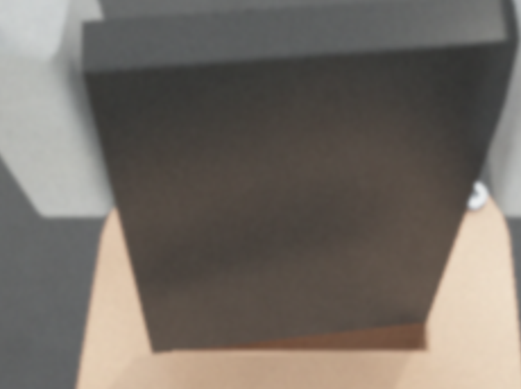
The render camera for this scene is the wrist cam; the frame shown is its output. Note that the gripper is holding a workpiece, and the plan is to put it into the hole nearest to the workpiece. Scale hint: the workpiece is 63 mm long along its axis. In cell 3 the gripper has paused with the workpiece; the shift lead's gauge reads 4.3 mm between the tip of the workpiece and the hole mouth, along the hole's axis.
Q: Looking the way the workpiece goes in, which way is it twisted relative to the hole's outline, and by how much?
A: Counterclockwise, 9°
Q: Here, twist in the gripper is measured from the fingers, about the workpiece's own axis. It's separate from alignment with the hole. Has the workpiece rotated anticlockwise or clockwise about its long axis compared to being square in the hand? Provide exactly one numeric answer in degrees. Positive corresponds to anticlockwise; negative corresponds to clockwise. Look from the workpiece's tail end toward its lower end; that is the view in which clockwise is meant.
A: 9
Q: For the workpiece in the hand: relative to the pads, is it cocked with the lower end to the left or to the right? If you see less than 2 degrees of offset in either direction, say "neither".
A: Left
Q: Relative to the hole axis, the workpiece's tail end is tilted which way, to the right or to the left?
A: Right
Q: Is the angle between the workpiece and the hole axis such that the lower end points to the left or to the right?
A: Left
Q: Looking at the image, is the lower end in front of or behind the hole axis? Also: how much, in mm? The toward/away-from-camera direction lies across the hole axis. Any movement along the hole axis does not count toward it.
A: 0.2 mm in front
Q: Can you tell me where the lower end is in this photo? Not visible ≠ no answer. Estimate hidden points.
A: (289, 319)
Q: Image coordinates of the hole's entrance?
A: (291, 330)
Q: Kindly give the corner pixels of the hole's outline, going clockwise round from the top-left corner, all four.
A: (158, 310), (425, 310), (427, 350), (154, 350)
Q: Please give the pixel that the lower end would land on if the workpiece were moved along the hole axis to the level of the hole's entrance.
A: (291, 331)
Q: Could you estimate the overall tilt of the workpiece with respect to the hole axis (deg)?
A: 4
